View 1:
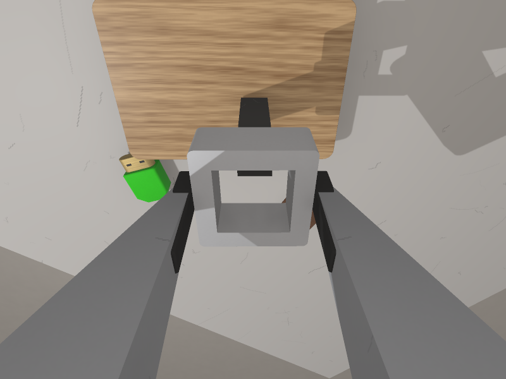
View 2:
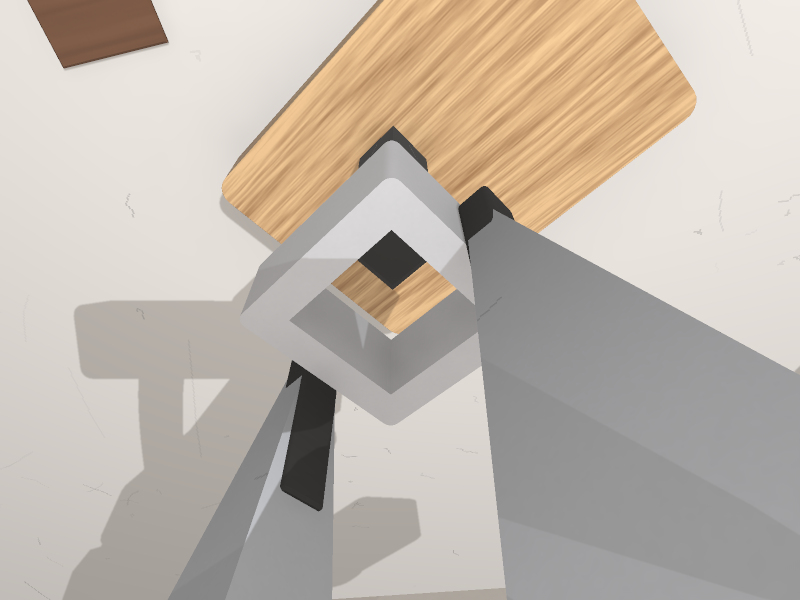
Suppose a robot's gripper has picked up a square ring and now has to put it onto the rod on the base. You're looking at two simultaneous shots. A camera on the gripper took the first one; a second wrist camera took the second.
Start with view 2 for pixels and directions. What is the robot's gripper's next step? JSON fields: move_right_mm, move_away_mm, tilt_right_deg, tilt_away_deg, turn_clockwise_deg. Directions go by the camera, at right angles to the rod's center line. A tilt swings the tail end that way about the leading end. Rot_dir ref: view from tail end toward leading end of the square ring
{"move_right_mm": 0.3, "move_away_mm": 1.0, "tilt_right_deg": 0, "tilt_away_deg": 0, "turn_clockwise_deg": 0}
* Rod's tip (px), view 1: [254, 163]
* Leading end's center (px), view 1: [253, 175]
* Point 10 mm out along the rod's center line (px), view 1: [254, 177]
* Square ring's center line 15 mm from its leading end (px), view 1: [253, 201]
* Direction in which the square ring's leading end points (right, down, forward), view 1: [-0.01, -0.57, 0.82]
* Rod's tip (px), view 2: [392, 255]
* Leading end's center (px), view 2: [391, 270]
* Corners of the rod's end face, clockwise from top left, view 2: [357, 255], [393, 223], [428, 255], [392, 285]
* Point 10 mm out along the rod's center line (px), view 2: [392, 281]
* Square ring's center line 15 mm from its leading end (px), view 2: [391, 315]
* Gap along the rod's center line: 8 mm
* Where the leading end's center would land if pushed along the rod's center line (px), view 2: [391, 251]
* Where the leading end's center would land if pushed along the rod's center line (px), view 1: [253, 165]
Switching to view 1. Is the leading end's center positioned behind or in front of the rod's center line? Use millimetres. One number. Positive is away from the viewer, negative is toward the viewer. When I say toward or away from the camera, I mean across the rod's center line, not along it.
1
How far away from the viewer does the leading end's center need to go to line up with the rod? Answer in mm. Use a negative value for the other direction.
-1
